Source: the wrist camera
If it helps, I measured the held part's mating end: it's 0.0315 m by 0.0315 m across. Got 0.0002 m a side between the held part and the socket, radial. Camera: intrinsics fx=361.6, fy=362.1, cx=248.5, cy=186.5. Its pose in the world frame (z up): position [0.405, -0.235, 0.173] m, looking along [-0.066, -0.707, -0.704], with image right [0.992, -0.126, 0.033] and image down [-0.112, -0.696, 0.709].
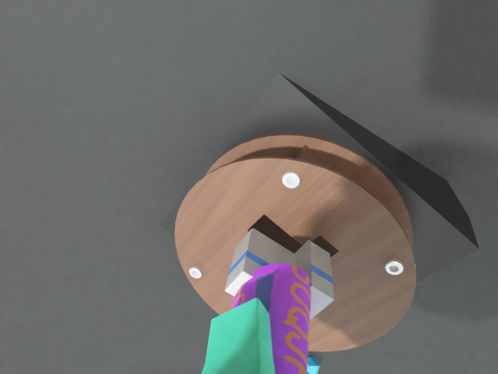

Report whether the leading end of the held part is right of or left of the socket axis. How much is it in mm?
2.2 mm left
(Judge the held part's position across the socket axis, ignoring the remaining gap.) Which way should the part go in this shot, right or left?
It should go right.
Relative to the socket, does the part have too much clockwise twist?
No.
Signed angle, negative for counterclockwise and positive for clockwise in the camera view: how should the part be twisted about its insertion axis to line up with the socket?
3°
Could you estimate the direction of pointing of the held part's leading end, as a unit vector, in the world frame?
[0.12, -0.29, -0.95]
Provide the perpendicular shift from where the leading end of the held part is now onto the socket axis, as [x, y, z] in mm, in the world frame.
[2.9, 1.9, 0.4]
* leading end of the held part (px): (275, 255)
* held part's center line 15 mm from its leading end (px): (272, 280)
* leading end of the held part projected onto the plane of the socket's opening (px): (277, 248)
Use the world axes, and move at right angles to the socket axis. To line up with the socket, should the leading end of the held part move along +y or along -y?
+y
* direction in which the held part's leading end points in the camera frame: [0.13, -0.48, 0.87]
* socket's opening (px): (284, 246)
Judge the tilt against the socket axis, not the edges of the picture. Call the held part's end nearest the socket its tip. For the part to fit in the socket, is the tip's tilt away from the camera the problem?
Yes
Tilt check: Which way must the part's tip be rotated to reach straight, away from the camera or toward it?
The tip must be rotated 4° toward the camera.
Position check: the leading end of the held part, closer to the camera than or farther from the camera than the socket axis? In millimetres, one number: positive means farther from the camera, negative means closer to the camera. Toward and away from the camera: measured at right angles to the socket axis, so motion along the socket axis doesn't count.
2.7
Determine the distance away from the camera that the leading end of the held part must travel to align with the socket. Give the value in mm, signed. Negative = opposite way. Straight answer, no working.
-2.7
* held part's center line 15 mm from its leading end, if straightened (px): (265, 280)
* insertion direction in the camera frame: [0.32, -0.49, 0.81]
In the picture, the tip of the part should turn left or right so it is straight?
right
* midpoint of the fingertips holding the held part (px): (266, 349)
